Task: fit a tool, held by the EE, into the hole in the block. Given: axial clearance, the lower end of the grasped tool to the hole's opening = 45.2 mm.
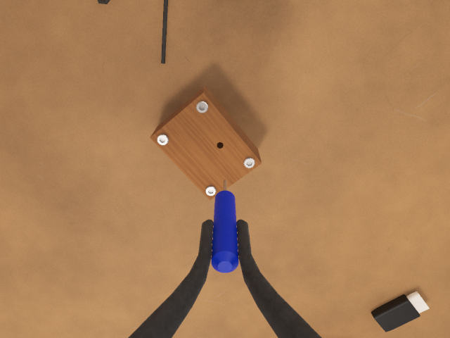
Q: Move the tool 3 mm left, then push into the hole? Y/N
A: Yes. It's already straight, so go ahead.
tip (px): (225, 179)
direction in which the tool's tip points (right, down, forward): [0.00, -0.41, 0.91]
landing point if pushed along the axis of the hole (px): (224, 145)
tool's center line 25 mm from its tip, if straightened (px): (225, 207)
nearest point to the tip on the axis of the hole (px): (218, 178)
